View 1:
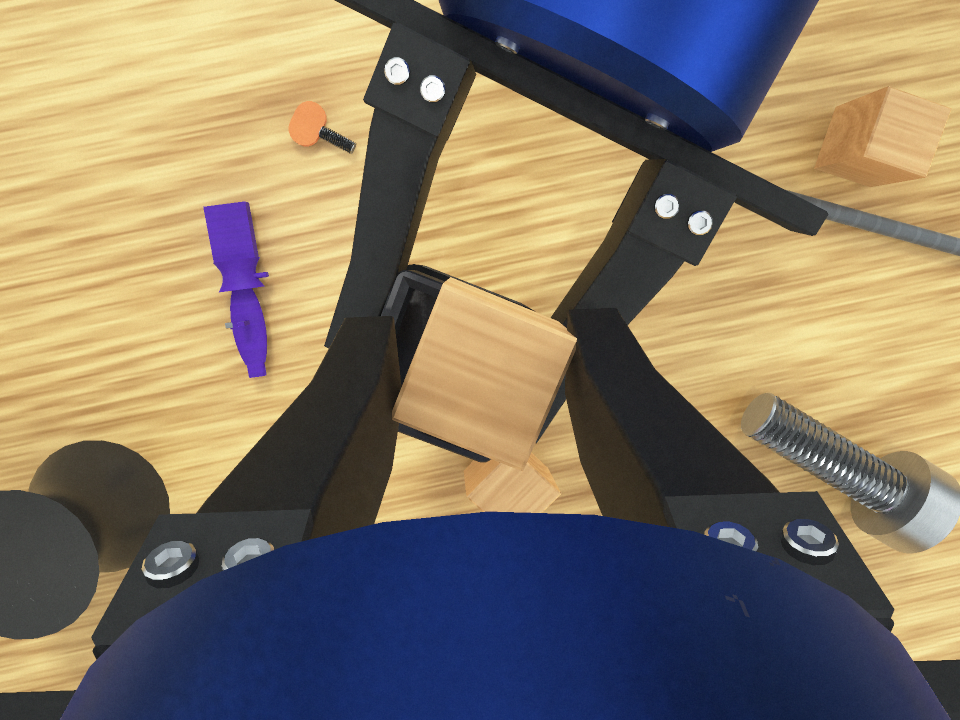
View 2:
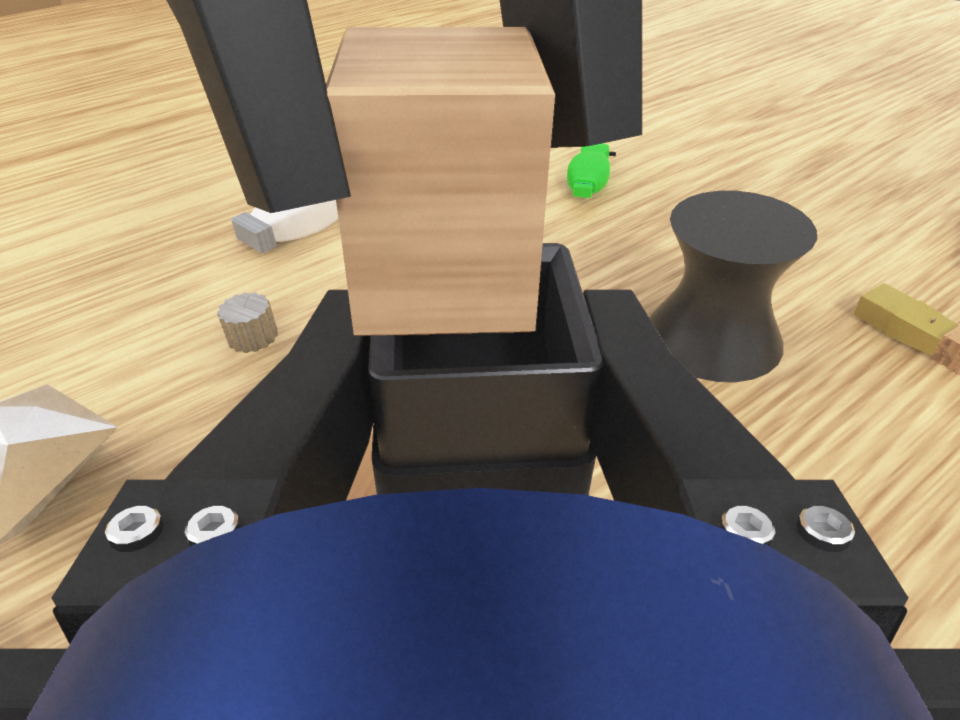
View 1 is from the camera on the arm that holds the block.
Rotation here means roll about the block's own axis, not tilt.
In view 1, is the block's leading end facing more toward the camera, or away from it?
away
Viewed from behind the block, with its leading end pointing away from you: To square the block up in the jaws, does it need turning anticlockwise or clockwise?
anticlockwise
